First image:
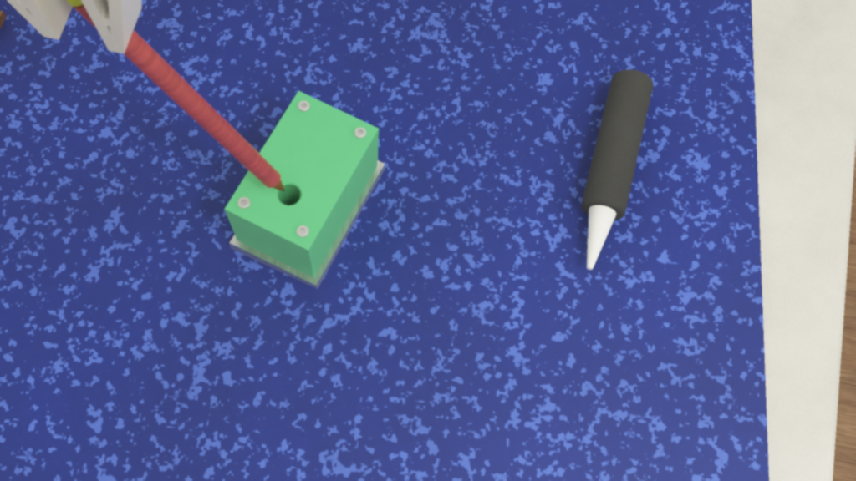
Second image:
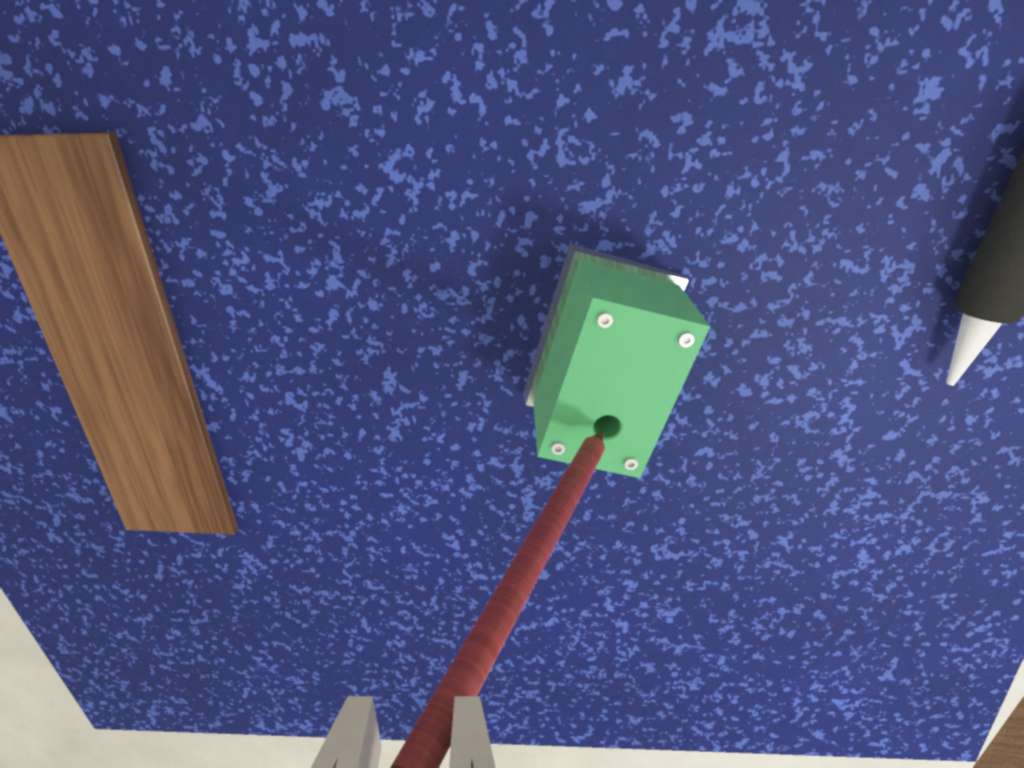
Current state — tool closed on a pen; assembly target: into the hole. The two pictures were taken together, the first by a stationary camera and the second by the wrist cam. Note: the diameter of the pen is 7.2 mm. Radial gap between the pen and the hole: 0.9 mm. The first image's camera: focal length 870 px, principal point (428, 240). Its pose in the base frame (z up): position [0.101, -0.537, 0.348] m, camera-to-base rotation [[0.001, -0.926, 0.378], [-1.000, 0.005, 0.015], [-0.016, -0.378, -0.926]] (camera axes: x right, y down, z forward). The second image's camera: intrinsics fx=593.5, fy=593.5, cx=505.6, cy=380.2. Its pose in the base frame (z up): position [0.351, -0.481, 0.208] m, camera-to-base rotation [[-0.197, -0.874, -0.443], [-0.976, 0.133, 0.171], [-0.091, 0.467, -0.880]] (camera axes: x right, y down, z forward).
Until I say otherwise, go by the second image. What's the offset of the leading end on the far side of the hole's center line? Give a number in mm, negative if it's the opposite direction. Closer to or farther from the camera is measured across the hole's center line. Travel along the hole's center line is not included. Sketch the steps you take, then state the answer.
The second image: leading end at (602, 431), hole at (607, 427)
The first image: leading end at (284, 190), hole at (289, 194)
Let g be the gap along the axis, d the offset away from the second image's camera, and s the offset to the right in the second image
s ≈ -1.8 mm
In the second image it looks 0.7 mm out along the axis: 0.57 g + 0.82 d + 0.01 s = 0.7
In the first image it looks 1.7 mm out along the axis: 0.4 g - 0.91 d - 0.14 s = 1.7
Solving: g = 2.2 mm, d = -0.6 mm
So: -0.6
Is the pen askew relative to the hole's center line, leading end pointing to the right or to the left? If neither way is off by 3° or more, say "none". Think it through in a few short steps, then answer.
Leading end at (602, 431)
50 mm back along its center line: (547, 529)
If it were straight, that would be at (630, 543)
The difference has a component of 77.2 px to the left
At about 3.96 px/mm, that's 77.2 / 3.96 = 19.5 mm
Its tail end leans asin(19.5 / 50) = 23° that way, so its leading end points to the right
So: right
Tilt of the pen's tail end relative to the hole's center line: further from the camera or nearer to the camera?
nearer
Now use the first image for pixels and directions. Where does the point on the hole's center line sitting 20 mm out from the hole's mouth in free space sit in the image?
(284, 173)
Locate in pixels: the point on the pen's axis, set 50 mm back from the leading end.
(213, 123)
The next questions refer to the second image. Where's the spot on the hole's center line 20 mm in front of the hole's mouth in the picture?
(617, 465)
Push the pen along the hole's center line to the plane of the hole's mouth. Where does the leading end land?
(601, 427)
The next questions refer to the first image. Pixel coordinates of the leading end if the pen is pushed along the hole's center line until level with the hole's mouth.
(284, 192)
